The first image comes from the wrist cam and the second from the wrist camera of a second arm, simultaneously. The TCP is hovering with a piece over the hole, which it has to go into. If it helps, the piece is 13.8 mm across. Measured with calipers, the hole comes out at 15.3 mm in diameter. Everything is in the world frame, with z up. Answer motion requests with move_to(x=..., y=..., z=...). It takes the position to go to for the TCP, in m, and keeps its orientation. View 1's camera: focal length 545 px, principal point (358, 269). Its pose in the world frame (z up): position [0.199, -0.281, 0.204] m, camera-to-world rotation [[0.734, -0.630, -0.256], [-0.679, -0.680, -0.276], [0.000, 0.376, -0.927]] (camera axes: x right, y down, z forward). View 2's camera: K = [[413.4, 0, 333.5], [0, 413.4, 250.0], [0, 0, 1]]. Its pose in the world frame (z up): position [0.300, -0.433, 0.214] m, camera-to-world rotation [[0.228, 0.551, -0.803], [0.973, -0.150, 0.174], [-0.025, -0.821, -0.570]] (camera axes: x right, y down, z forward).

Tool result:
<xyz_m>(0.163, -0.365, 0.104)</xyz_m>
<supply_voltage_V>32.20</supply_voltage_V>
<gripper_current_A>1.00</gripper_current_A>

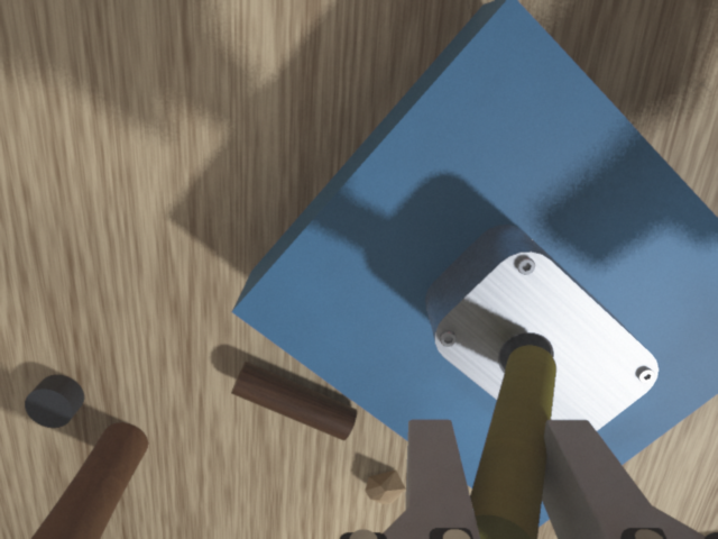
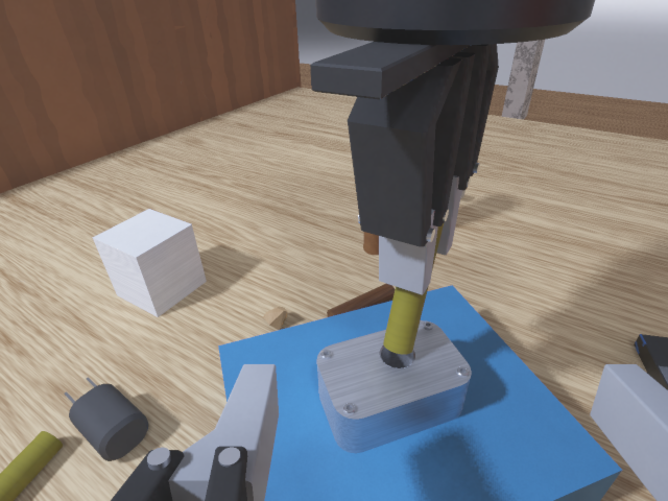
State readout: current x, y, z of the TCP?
(0.163, -0.365, 0.104)

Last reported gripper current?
1.00 A

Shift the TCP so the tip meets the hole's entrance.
move_to(x=0.163, y=-0.365, z=0.099)
